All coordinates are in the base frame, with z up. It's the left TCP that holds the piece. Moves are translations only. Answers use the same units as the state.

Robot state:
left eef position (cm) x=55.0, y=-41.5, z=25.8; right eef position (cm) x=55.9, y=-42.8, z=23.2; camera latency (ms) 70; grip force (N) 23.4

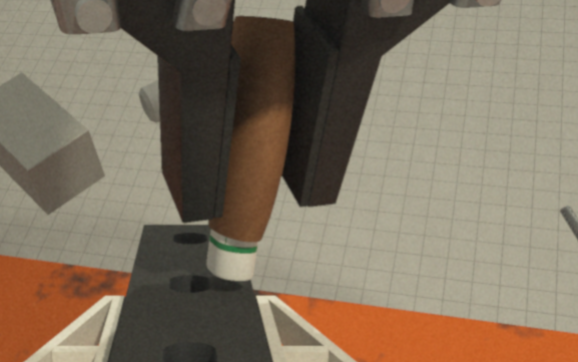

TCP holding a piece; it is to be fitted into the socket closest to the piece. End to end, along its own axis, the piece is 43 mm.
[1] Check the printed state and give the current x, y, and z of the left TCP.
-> x=55.0, y=-41.5, z=25.8
